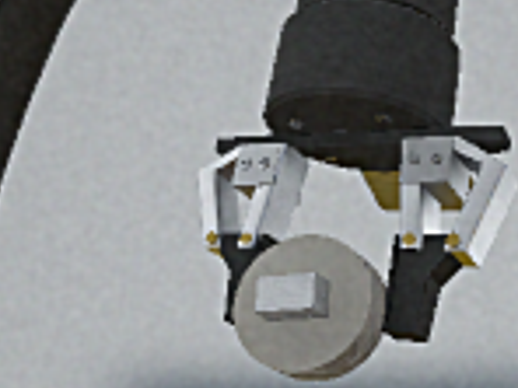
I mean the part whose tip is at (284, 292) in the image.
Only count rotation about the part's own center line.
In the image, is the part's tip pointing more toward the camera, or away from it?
Toward
